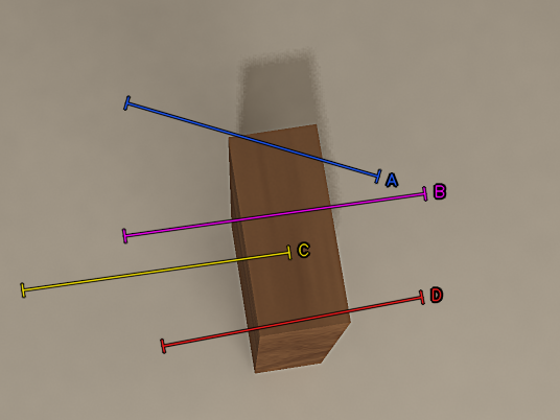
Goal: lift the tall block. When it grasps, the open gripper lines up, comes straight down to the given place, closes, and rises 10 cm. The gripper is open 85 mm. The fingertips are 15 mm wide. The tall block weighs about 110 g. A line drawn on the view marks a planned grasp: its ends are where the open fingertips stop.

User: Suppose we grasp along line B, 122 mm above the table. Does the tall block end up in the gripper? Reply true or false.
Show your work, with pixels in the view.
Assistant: Open fingertips: [124, 236] and [424, 193]
Way in: clear.
Between the pads: nothing. They close 6 mm short of it.
Answer: false
